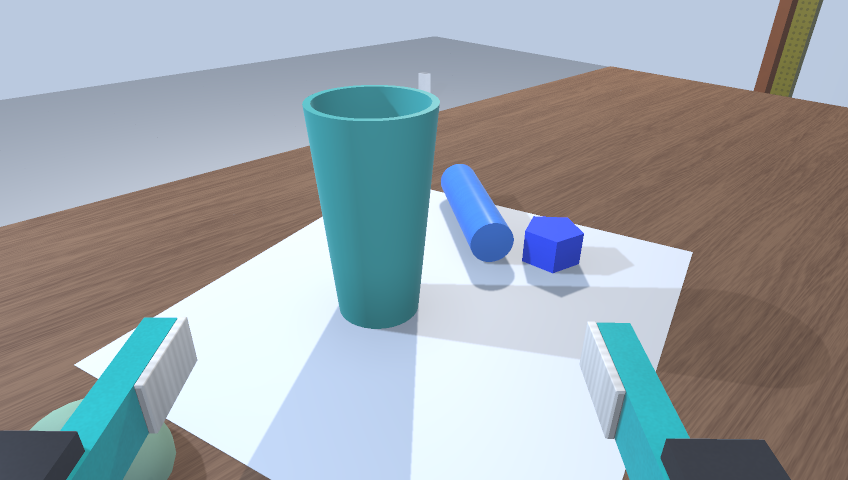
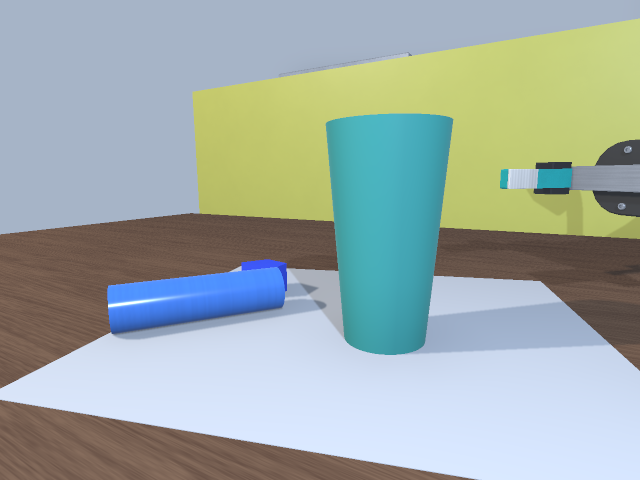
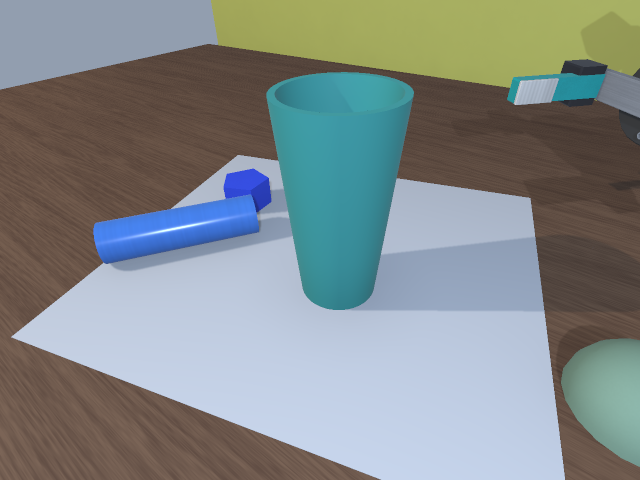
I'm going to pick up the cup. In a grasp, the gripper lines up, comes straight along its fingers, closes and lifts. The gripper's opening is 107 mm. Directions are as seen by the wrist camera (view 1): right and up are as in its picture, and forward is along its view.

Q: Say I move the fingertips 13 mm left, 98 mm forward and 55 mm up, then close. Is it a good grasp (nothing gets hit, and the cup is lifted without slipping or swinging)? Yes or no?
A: No

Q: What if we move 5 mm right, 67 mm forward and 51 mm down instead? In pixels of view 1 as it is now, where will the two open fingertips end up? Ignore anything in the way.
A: (276, 436) and (547, 439)

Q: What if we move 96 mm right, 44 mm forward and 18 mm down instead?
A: (515, 367) and (817, 371)
